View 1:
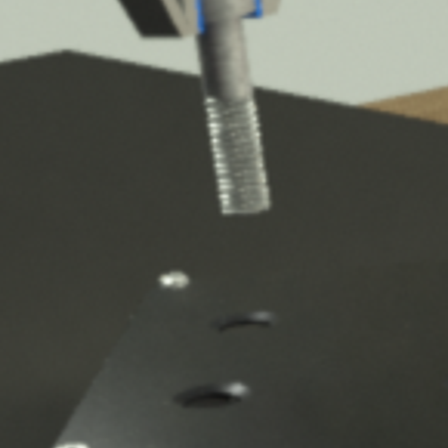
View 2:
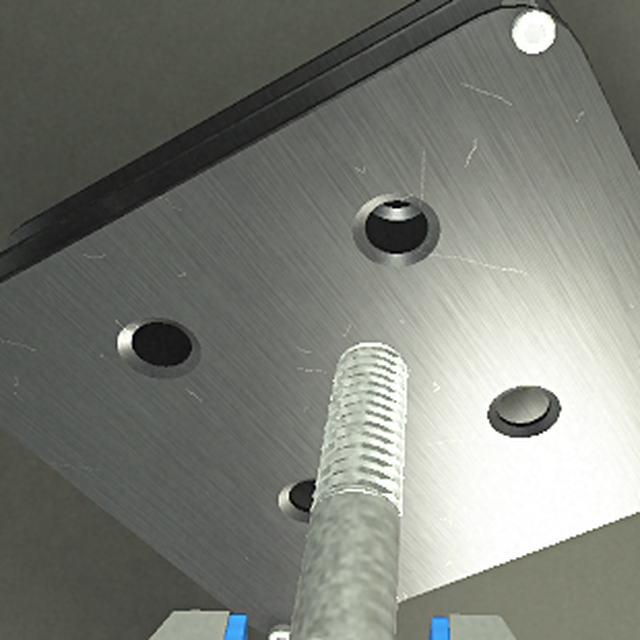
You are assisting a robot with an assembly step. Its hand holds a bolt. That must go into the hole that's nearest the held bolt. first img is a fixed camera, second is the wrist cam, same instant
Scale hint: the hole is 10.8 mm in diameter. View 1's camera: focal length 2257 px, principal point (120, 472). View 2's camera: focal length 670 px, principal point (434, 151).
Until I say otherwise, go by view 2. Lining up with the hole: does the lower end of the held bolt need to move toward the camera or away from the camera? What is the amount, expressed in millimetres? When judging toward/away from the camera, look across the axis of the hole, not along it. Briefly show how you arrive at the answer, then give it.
View 2: leading end at (372, 367), hole at (396, 231)
View 1: leading end at (246, 209), hole at (244, 322)
Let g be the gap along the axis, d the offset away from view 2's camera, and s the offset to the right in view 2
s ≈ -3.0 mm
In view 2 it looks 18.8 mm out along the axis: 0.55 g + 0.83 d + 0.02 s = 18.8
In view 1 it looks 22.3 mm out along the axis: 0.96 g - 0.17 d + 0.2 s = 22.3
Solving: g = 25.0 mm, d = 6.2 mm
Final answer: Toward, 6.2 mm
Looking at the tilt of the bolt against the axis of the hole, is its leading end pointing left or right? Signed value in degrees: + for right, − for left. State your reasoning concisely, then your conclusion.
Leading end at (372, 367)
30 mm back along its center line: (348, 584)
If it were straight, that would be at (360, 591)
The difference has a component of 12.1 px left
At about 10.19 px/mm, that's 12.1 / 10.19 = 1.2 mm
Its rear end leans asin(1.2 / 30) = 2° that way, so its leading end points right
Final answer: +2
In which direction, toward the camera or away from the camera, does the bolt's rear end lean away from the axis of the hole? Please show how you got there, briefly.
If it were straight, the bolt would be seen about 45° from end-on
It's seen about 43° from end-on
Its rear end leans 45 - 43 = 2° toward the camera, so its leading end points away from the camera
Final answer: Toward
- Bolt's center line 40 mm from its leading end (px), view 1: (215, 10)
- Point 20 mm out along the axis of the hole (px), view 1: (234, 227)
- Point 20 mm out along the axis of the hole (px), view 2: (395, 310)
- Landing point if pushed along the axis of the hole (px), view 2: (378, 260)
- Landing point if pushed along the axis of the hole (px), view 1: (258, 328)
